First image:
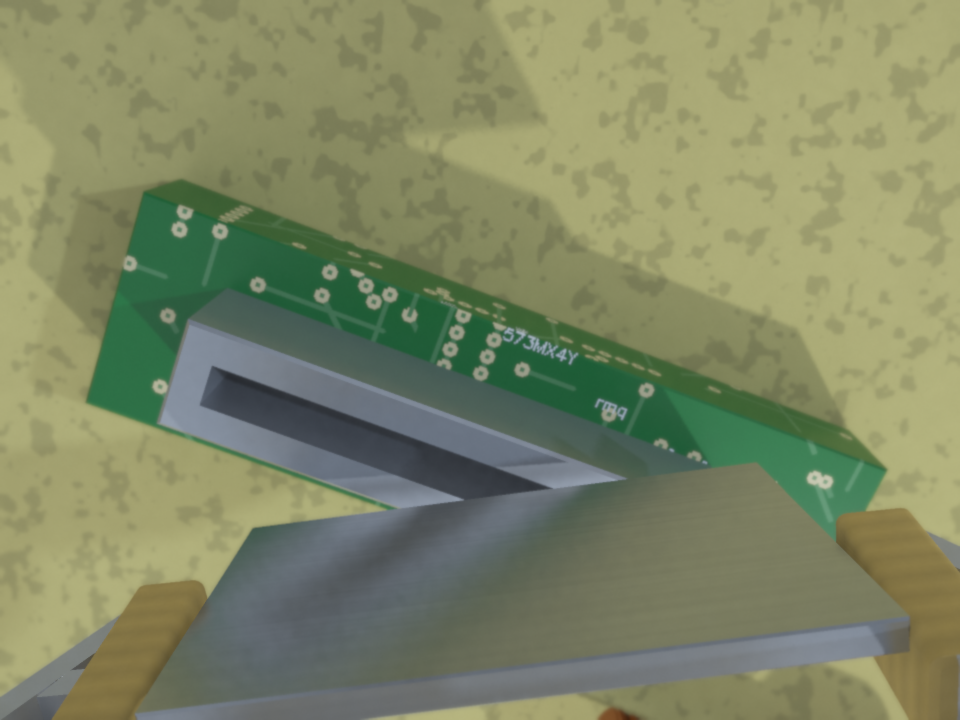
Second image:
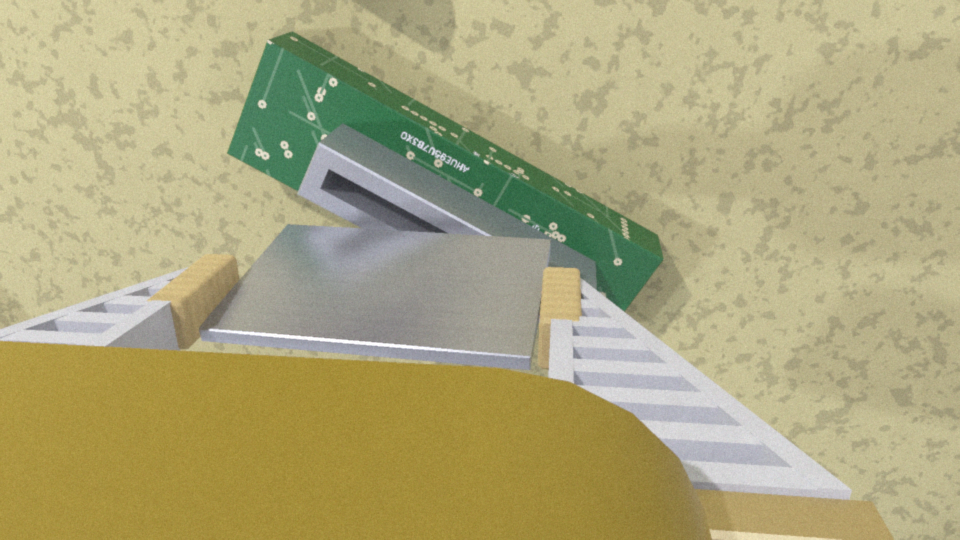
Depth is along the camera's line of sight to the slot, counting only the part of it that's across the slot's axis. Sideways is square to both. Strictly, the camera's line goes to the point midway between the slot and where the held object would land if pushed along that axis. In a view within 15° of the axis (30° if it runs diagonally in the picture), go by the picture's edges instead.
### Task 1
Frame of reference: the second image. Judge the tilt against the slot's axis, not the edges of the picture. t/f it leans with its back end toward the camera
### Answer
false
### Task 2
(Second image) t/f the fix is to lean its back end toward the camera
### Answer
true
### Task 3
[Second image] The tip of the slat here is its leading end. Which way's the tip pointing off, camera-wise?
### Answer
Toward the camera.
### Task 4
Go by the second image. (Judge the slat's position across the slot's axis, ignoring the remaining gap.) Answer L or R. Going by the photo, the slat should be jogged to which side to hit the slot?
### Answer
R
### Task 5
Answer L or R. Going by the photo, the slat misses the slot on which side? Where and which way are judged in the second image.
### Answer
L
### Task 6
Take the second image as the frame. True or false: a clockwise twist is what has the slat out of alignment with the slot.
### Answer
False
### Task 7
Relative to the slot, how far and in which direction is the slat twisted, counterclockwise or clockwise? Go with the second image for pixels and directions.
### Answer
It's twisted 28.4° counterclockwise.
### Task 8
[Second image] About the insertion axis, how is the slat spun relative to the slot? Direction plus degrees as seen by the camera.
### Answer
CCW 28.4°
